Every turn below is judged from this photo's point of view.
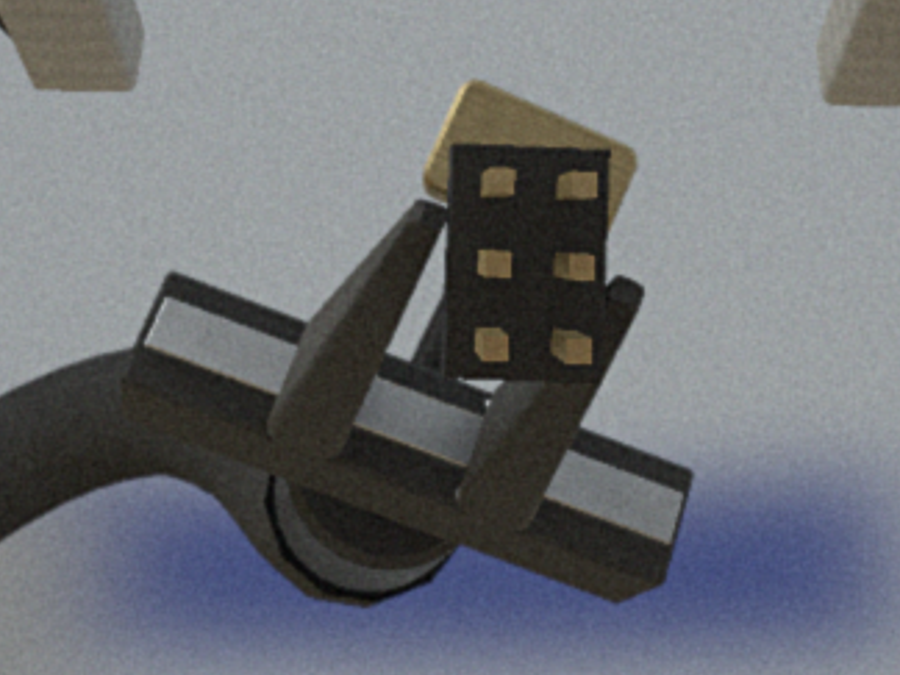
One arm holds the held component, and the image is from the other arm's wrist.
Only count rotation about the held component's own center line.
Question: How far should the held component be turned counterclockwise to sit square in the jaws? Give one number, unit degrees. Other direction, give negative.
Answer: -19
